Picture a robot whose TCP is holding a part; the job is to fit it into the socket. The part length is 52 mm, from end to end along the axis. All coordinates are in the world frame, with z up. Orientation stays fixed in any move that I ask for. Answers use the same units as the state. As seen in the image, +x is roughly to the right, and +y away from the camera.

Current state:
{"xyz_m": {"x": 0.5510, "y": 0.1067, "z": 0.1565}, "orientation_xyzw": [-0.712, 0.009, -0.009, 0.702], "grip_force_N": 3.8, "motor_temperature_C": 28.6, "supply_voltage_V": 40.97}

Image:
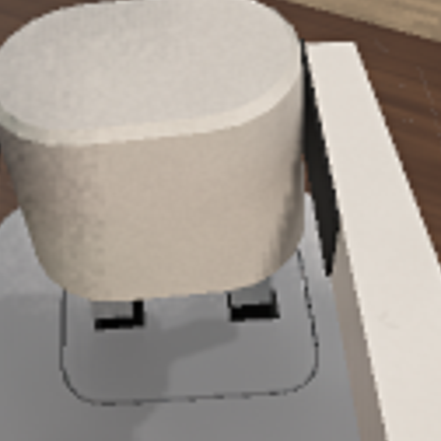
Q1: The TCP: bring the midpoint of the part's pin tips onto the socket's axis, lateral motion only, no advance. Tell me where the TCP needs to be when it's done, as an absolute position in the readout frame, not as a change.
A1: {"x": 0.5519, "y": 0.1088, "z": 0.1565}
